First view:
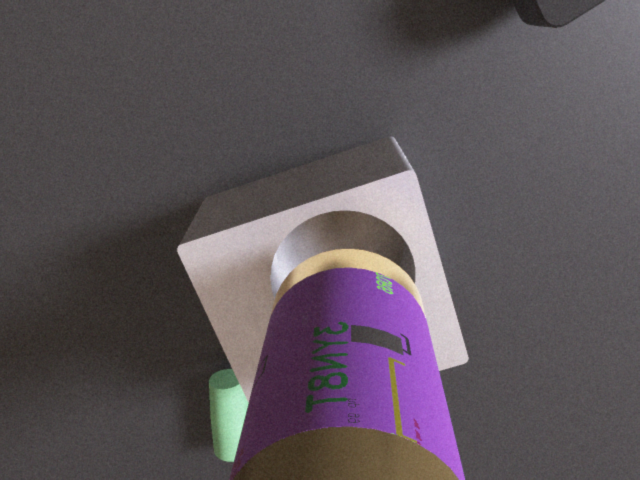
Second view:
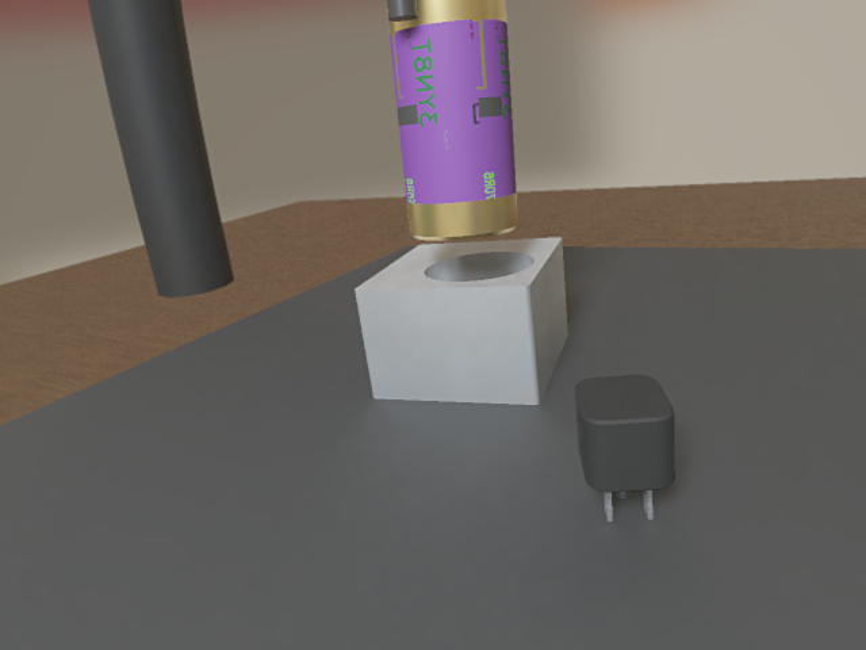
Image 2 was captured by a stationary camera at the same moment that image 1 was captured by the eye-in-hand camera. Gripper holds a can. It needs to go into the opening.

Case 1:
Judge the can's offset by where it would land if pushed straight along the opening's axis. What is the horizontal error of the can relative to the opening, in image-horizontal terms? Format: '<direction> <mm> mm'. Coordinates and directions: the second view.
left 5.4 mm

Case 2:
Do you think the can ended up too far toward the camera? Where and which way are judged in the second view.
No

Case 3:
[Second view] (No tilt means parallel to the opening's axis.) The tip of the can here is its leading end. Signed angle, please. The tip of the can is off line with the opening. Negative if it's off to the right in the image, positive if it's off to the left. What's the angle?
1.9°

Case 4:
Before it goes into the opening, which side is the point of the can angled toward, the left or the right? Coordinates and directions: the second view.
It's angled toward the left.

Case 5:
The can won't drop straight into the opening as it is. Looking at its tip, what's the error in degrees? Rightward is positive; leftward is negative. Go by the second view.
-1.9°

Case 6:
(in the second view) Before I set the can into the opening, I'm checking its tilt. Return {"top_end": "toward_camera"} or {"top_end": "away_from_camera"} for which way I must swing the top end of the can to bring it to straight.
{"top_end": "toward_camera"}

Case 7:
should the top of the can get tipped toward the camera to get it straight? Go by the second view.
yes
